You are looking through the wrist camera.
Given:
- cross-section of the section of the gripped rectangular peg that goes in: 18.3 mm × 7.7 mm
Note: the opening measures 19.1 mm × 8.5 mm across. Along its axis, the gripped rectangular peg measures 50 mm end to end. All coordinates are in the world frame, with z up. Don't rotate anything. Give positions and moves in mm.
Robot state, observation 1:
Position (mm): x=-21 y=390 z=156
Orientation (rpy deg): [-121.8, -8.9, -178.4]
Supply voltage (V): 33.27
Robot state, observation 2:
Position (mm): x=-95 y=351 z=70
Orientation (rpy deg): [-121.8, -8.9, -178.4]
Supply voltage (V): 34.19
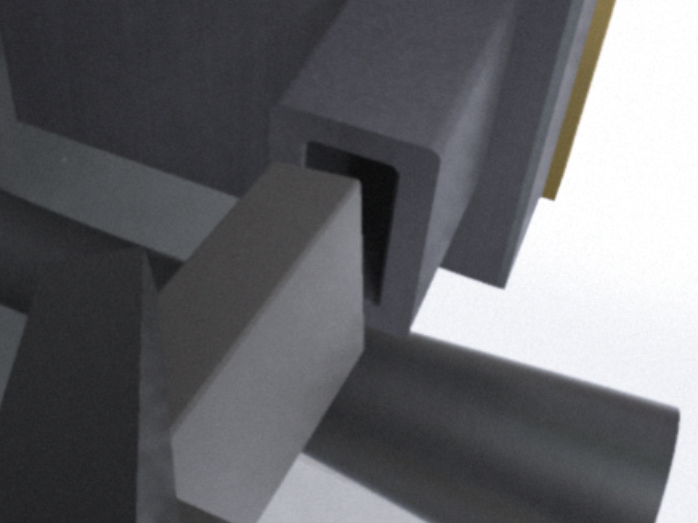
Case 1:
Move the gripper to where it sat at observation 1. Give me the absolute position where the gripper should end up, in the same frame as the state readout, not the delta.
x=-21 y=390 z=156
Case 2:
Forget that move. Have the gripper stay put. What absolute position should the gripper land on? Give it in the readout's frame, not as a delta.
x=-95 y=351 z=70
